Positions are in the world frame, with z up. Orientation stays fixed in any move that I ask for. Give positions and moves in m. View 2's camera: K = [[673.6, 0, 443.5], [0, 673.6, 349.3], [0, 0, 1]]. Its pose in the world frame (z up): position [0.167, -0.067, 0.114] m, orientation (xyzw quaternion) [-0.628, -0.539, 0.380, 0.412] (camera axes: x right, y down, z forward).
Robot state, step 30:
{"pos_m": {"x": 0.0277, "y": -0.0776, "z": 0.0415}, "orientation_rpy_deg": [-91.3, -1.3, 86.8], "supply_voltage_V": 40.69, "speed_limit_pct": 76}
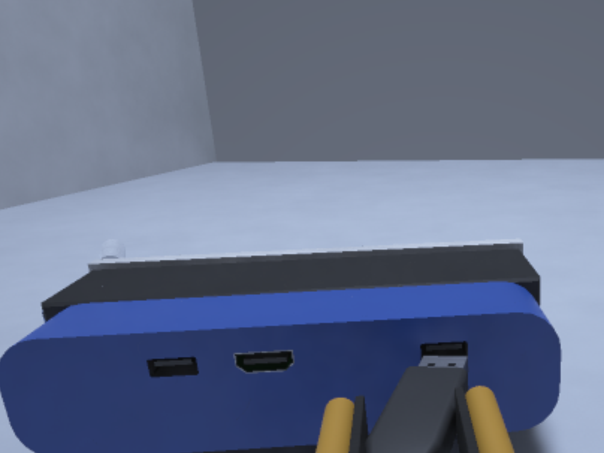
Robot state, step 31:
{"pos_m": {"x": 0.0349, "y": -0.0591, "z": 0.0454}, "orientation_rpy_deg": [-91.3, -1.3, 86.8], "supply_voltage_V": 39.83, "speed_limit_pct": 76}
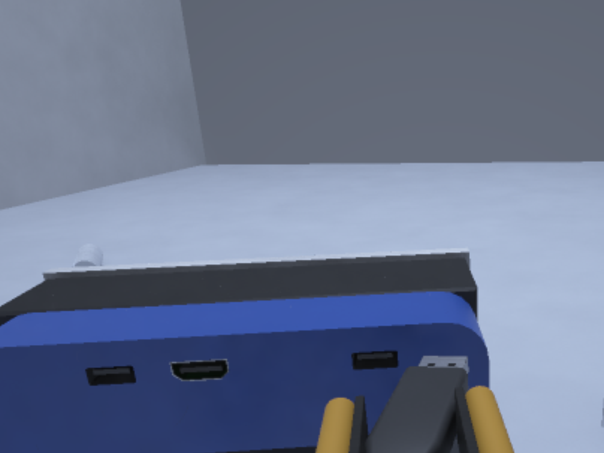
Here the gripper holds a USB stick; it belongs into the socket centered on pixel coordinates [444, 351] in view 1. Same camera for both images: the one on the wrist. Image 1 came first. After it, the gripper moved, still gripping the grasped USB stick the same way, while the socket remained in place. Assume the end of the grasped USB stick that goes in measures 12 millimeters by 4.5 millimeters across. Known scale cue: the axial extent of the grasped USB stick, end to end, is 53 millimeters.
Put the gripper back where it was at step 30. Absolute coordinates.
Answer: {"x": 0.0277, "y": -0.0776, "z": 0.0415}
